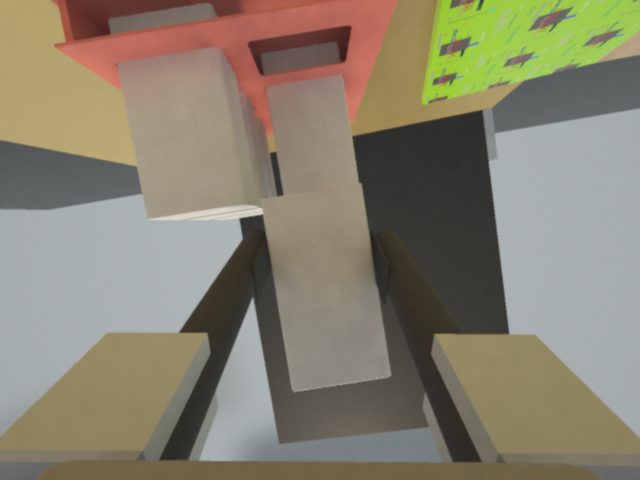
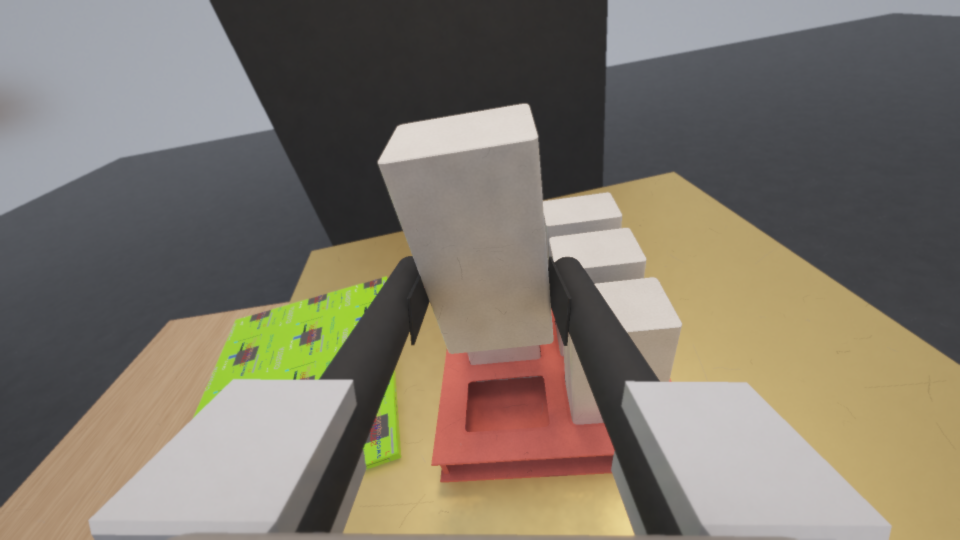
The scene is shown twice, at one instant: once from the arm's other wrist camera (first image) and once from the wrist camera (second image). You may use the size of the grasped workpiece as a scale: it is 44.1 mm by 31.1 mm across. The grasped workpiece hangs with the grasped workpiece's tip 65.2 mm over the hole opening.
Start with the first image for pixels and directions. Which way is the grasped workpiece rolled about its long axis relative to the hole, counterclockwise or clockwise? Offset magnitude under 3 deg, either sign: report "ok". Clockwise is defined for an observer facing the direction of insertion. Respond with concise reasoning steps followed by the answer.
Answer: Across its tip, its midline runs from [266, 202] to [357, 187]
Matched to the hole, that would run from [266, 202] to [357, 188]
So it's rolled about 1° counterclockwise
=> ok
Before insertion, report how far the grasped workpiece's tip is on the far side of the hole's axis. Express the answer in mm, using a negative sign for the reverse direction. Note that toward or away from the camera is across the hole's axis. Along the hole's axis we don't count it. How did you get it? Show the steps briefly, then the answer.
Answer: The first image: tip at [311, 195], hole at [301, 55]
The second image: tip at [499, 321], hole at [505, 401]
Let g be the gap along the axis, d the offset away from the first image's camera, and s the offset to the right in the first image
s ≈ -5.6 mm
In the first image it looks 56.9 mm out along the axis: 0.89 g + 0.46 d + 0.01 s = 56.9
In the second image it looks 33.1 mm out along the axis: 0.55 g + 0.82 d + 0.14 s = 33.1
Solving: g = 65.3 mm, d = -2.5 mm
=> -2.5
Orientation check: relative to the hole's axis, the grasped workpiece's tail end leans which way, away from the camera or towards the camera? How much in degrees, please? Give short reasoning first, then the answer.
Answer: Tip at [311, 195]
50 mm back along its center line: [328, 298]
If it were straight, that would be at [328, 297]
The difference has a component of 1.1 px towards the camera
At about 0.54 px/mm, that's 1.1 / 0.54 = 2.0 mm
Its tail end leans asin(2.0 / 50) = 2° that way, so its tip points away from the camera
=> towards, 2 deg
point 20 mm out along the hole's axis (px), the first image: [308, 98]
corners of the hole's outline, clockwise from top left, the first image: [246, 43], [352, 26], [346, 64], [260, 78]
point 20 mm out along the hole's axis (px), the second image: [500, 379]
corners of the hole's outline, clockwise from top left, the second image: [467, 380], [543, 373], [550, 425], [464, 431]
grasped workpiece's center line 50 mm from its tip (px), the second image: [479, 227]
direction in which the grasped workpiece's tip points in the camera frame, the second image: [0.16, 0.76, 0.63]
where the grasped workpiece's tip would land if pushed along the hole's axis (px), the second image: [516, 404]
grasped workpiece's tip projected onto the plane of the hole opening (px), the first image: [289, 54]
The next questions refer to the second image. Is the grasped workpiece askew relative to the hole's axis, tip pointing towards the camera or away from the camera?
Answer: away
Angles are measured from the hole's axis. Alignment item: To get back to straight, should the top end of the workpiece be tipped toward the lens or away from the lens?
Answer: The top end should be tipped 2° away from the lens.
